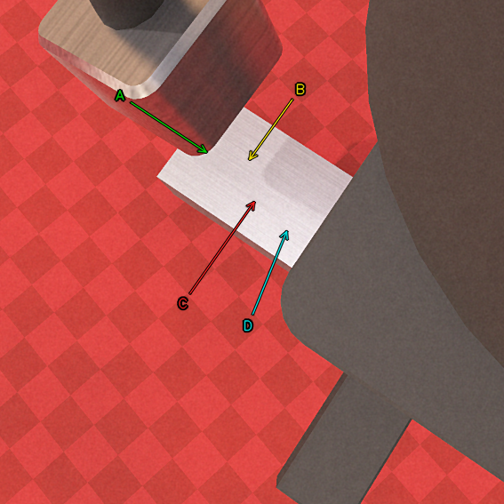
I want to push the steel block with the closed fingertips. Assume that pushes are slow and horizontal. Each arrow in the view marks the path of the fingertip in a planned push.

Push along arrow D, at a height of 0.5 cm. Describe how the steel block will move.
It slides, and turns counterclockwise by about 25° (seen from above).
